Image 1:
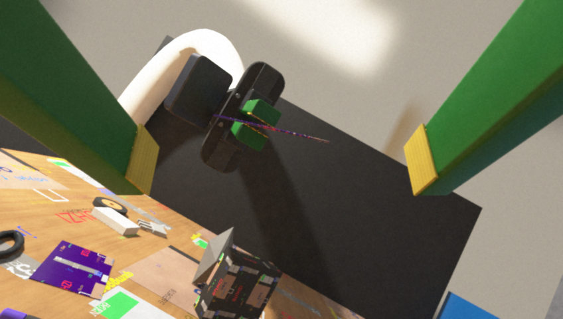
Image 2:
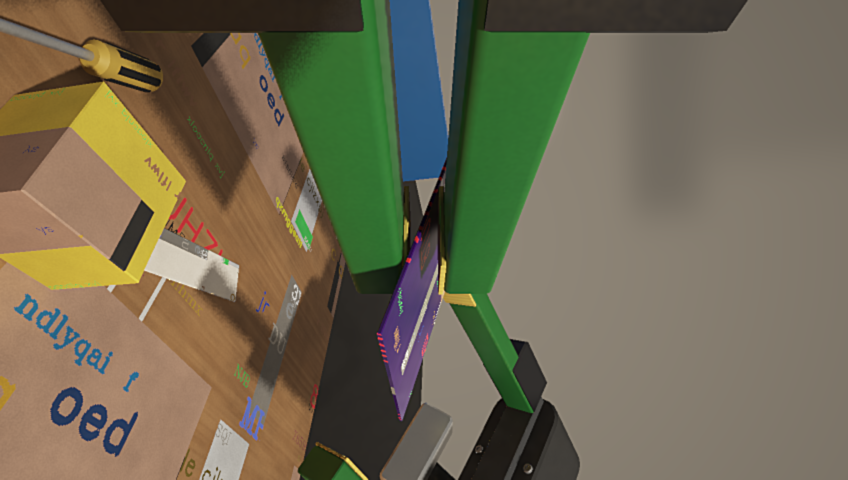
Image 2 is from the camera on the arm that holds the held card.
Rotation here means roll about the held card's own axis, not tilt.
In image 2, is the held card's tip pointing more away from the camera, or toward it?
Away

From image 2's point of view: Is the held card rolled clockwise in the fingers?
Yes
